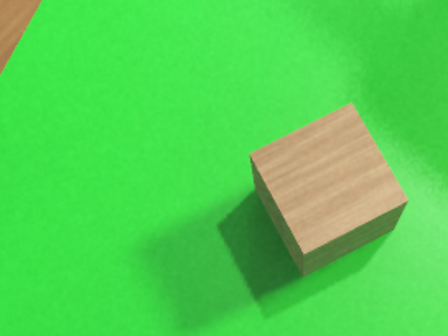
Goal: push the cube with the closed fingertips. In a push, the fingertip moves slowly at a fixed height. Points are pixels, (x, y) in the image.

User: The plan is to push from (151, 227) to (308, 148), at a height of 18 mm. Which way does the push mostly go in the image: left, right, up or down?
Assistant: right

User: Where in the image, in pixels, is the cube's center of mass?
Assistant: (326, 194)

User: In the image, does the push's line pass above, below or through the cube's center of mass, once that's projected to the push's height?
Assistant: Above it

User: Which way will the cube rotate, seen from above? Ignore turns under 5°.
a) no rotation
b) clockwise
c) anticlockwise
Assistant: b
